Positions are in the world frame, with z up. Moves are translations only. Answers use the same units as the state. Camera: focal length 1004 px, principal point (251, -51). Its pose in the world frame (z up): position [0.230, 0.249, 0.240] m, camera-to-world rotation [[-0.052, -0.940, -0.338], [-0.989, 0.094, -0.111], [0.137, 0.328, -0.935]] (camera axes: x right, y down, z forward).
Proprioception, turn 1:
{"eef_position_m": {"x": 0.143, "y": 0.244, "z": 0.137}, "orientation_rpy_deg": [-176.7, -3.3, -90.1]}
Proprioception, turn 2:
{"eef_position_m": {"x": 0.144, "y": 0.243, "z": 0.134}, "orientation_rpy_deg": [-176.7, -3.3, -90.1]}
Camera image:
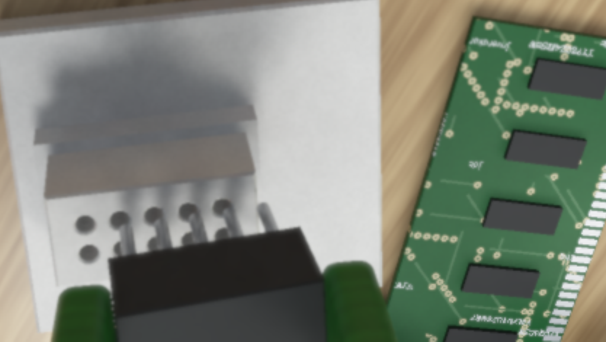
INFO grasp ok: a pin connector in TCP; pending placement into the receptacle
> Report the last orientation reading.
[-176.7, -3.3, -90.1]

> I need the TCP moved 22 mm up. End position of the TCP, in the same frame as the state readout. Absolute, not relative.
{"x": 0.144, "y": 0.243, "z": 0.156}
